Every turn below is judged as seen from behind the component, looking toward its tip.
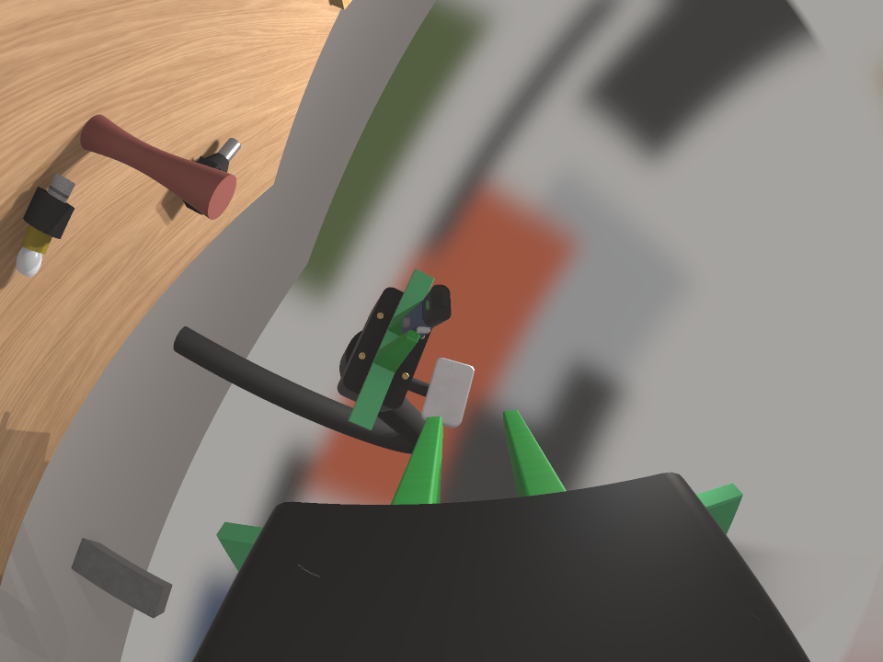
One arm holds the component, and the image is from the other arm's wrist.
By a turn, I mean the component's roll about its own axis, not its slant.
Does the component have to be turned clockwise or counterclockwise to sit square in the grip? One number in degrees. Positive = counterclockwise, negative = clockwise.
23.7
